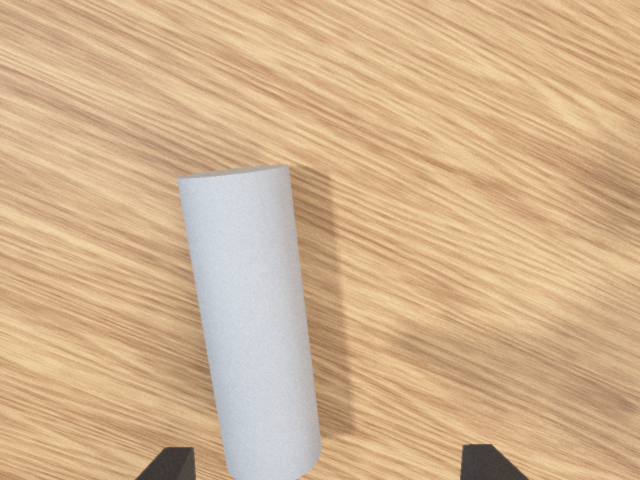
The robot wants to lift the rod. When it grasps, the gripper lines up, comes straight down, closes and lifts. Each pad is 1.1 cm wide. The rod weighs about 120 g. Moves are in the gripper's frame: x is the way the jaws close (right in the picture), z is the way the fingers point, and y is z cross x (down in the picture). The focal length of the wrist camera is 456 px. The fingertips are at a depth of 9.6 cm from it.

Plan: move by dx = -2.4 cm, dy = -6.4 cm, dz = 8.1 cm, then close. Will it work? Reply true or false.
false
